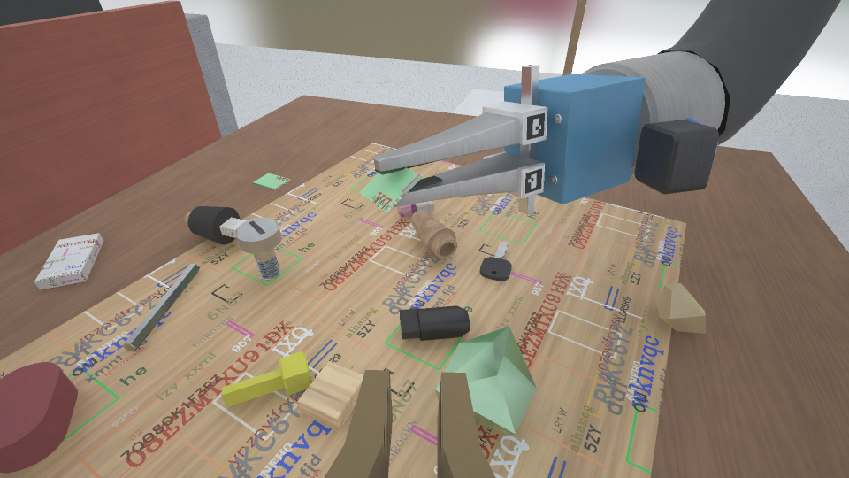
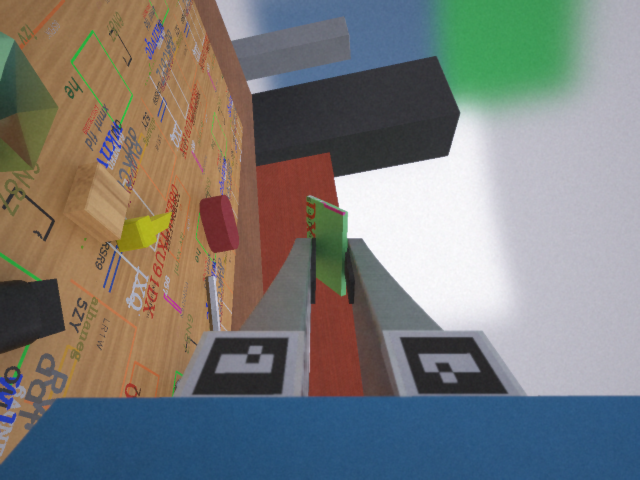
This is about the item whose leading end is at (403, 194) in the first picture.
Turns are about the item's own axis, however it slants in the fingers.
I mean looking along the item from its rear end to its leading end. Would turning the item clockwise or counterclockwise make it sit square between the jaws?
counterclockwise
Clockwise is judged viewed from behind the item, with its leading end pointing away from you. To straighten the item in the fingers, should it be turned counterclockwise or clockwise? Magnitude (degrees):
counterclockwise, 32 degrees
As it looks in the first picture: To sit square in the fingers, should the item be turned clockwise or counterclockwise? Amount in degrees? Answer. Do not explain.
clockwise, 32 degrees
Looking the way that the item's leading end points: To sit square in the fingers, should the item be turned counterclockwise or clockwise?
counterclockwise
